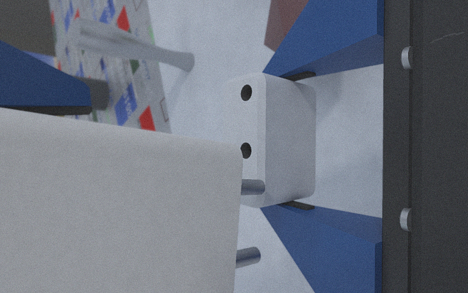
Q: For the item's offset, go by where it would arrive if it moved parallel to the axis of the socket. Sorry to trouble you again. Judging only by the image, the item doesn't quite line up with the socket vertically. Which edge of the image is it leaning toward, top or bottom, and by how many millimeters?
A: Bottom, 30.4 mm
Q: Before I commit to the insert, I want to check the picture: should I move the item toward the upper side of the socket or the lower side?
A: Move it toward the upper side in the picture.
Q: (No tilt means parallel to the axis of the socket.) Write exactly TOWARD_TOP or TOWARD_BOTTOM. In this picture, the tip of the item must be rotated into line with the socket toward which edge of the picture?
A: TOWARD_TOP
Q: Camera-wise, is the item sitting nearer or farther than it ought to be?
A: nearer
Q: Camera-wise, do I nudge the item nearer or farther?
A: farther
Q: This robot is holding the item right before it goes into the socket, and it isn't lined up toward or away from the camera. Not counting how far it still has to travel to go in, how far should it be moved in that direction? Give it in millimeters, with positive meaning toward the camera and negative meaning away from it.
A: -6.6 mm
